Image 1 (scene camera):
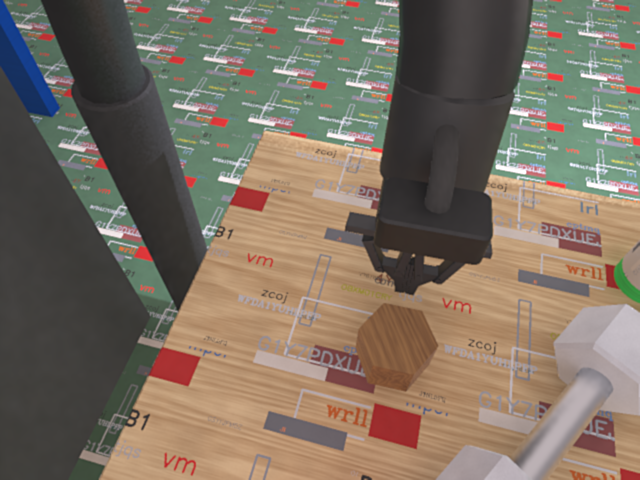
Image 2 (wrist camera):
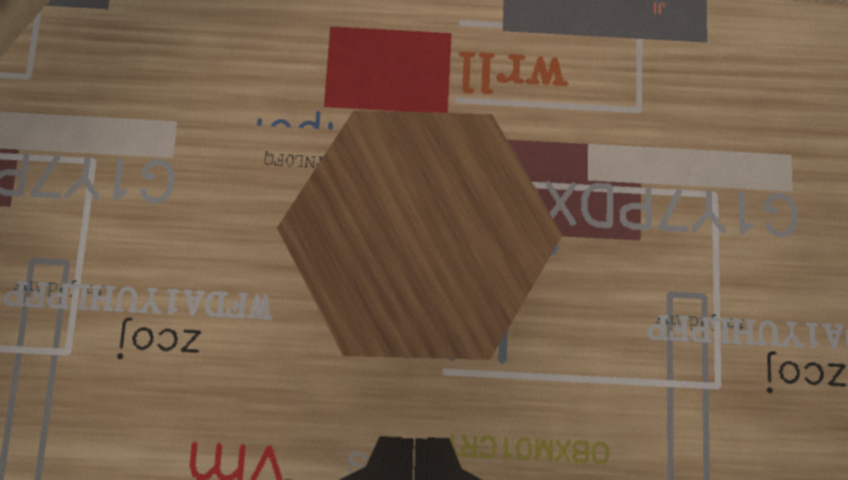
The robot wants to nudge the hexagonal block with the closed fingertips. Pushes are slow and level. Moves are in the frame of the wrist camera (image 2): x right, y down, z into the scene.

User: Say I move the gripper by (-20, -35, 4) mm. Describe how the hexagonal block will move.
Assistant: It slides, and turns clockwise by about 20° (seen from above).
